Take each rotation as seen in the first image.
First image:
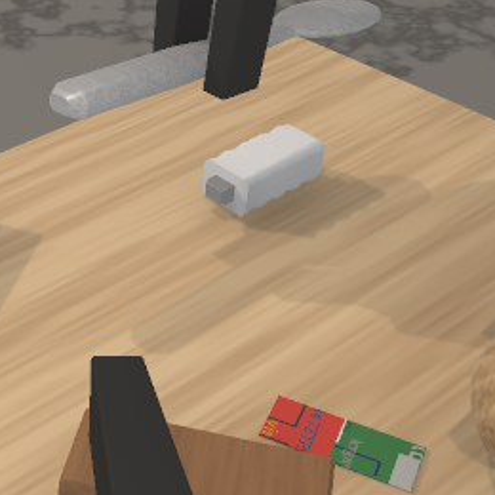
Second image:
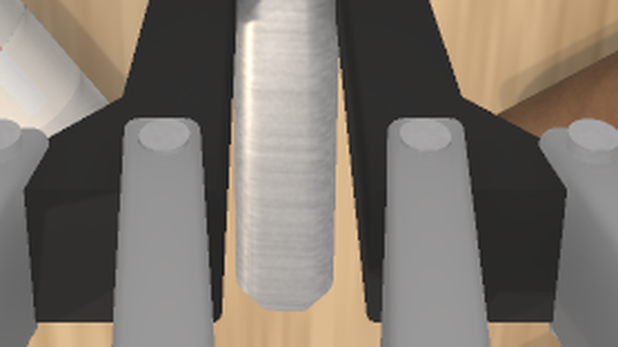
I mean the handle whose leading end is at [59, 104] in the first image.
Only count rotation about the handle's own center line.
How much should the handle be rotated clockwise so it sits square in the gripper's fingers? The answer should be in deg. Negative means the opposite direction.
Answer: 4
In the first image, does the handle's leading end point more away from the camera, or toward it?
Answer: Toward
